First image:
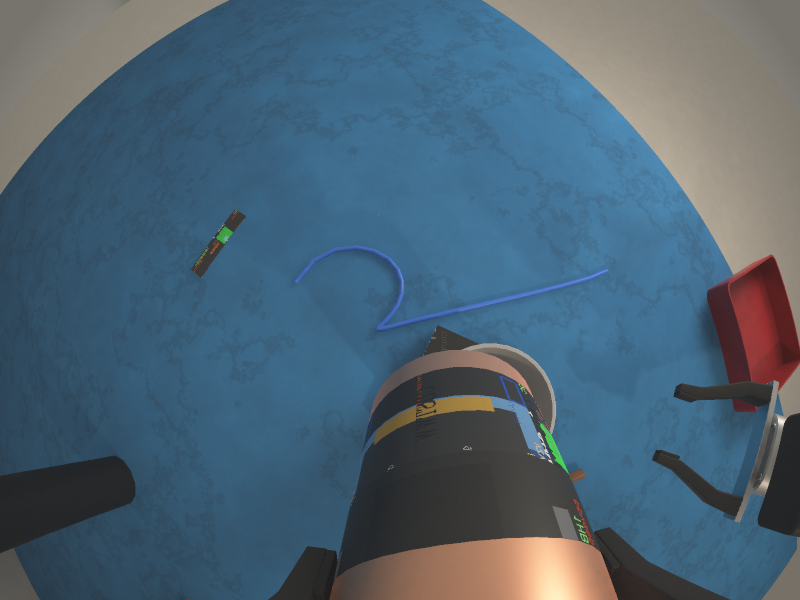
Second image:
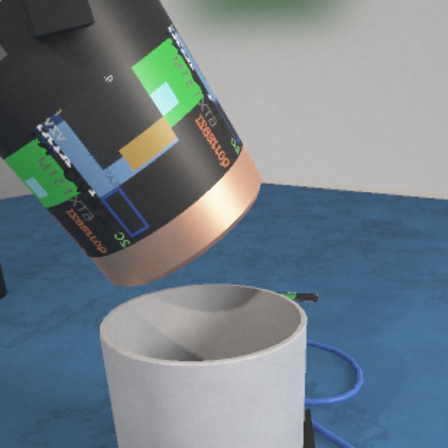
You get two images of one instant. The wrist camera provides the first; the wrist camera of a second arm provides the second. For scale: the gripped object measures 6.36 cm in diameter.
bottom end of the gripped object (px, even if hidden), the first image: (453, 419)
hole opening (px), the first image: (490, 415)
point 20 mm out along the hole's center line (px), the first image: (501, 419)
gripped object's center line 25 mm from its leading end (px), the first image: (458, 464)
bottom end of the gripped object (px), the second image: (186, 228)
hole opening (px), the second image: (204, 316)
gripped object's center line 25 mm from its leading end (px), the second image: (141, 166)
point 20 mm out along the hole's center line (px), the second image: (200, 259)
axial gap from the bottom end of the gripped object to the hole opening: 25.2 mm
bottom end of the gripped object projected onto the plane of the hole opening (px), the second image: (191, 296)
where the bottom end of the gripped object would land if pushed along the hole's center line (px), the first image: (446, 412)
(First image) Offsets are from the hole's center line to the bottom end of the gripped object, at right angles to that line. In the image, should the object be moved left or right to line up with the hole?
Right
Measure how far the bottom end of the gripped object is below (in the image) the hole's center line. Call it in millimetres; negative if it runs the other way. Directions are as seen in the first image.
-1.9
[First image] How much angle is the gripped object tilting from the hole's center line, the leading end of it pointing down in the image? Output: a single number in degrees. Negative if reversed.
-32
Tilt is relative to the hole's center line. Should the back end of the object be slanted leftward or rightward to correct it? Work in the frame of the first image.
It should be slanted rightward.
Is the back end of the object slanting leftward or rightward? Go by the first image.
It slants leftward.
